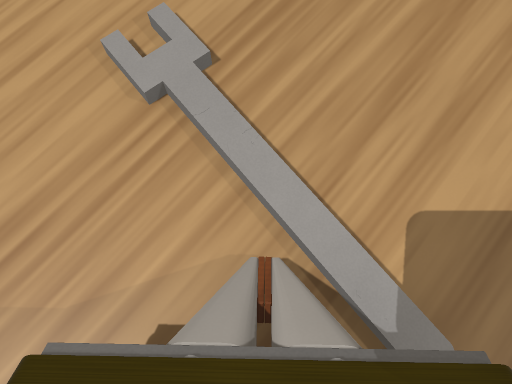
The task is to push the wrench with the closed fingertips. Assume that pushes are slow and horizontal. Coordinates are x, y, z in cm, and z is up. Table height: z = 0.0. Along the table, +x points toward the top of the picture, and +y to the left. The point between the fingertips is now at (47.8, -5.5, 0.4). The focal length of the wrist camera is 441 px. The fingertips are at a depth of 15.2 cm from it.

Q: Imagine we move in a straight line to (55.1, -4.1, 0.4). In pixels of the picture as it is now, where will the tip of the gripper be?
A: (228, 88)

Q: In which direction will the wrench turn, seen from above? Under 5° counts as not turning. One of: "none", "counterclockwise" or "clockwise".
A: none

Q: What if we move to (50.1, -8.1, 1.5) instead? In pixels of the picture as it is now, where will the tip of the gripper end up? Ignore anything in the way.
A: (340, 191)
